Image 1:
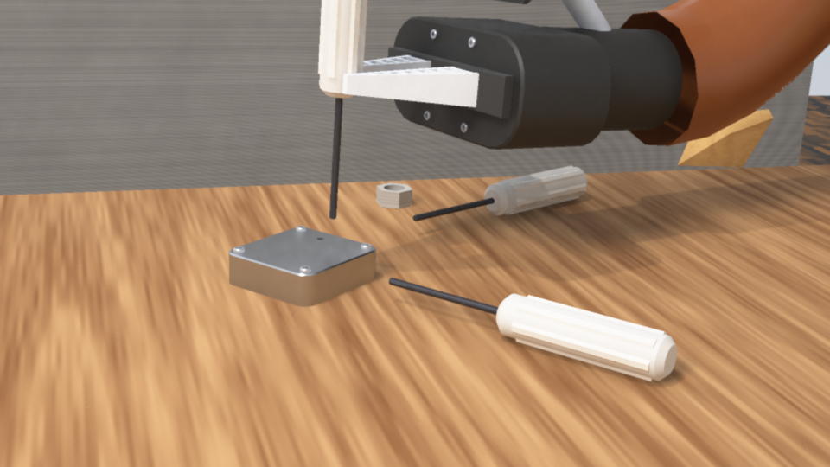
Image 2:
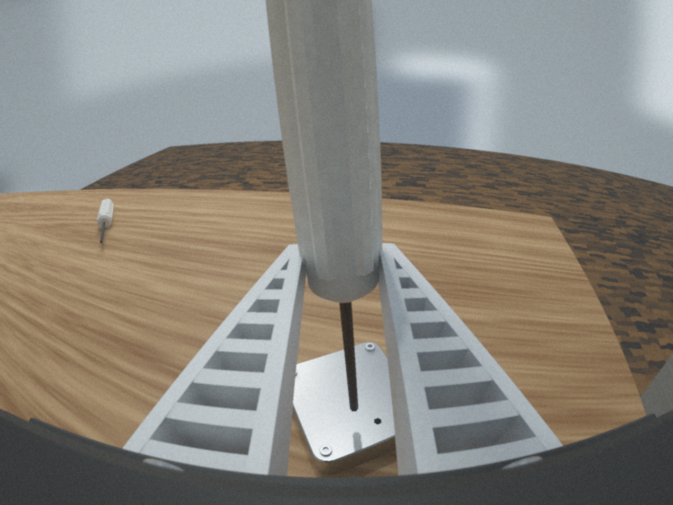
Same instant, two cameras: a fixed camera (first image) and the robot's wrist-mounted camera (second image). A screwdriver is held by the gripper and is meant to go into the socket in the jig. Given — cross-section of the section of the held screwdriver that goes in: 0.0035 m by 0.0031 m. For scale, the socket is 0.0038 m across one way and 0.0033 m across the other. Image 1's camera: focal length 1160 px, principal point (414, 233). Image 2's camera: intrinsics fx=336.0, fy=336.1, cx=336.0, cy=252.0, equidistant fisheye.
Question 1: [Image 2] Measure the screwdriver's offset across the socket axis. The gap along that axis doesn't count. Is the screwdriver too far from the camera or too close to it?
Too close to the camera, by 2.3 mm.

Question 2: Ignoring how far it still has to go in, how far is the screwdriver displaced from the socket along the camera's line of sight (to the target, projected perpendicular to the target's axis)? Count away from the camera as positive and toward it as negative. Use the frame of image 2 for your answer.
-2.3 mm

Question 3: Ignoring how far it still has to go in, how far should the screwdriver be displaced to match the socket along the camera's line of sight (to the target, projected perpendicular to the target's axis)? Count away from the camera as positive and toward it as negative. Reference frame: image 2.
+2.3 mm

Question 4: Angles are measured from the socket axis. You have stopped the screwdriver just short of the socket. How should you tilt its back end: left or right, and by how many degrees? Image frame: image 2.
Right, 2.2°

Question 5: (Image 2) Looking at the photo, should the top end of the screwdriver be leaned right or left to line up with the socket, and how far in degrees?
Right, 2.2°

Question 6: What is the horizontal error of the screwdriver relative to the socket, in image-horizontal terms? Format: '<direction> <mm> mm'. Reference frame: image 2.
left 9.9 mm
